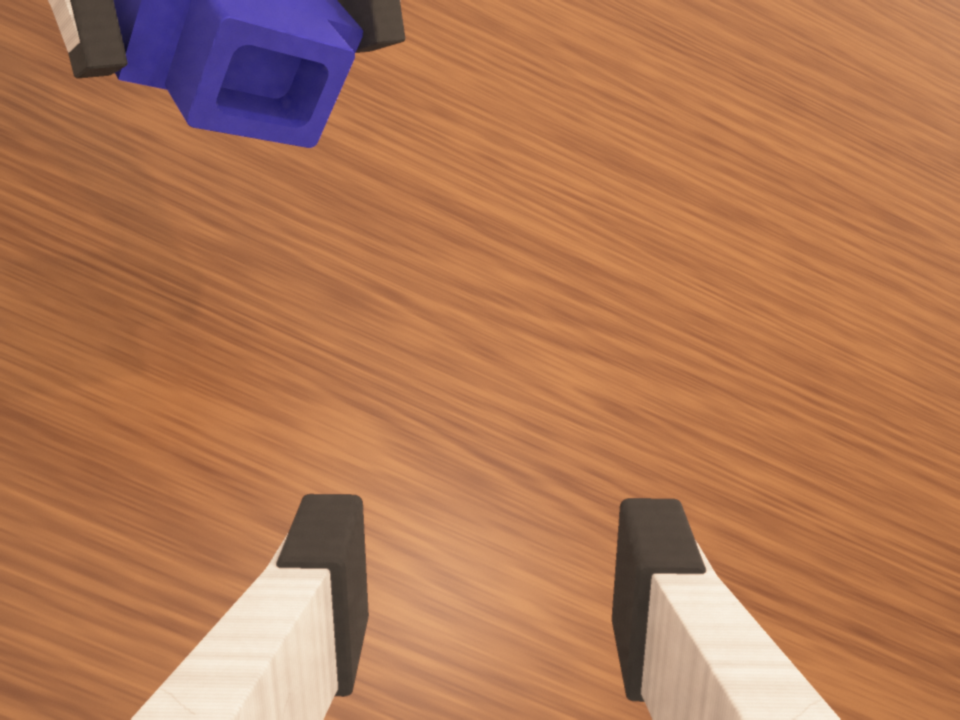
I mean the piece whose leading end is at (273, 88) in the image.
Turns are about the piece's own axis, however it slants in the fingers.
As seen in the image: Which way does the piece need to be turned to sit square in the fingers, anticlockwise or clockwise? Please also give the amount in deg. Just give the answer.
Anticlockwise, 19.3°
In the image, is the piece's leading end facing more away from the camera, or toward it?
Toward
